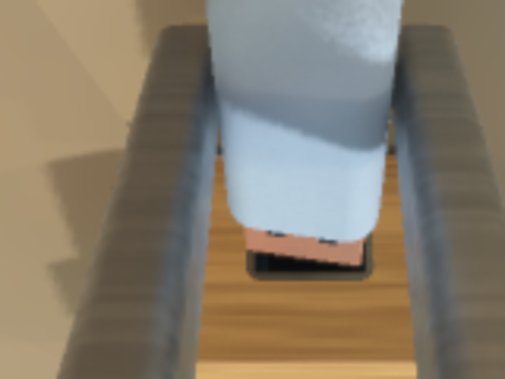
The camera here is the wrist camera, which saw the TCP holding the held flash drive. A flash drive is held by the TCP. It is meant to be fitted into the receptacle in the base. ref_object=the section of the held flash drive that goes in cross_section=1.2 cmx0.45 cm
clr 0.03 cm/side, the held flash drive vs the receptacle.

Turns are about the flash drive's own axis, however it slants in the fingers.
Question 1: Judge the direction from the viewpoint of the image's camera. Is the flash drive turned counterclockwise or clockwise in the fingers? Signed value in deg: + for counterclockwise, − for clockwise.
-9

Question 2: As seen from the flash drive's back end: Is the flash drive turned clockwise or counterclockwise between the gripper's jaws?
clockwise
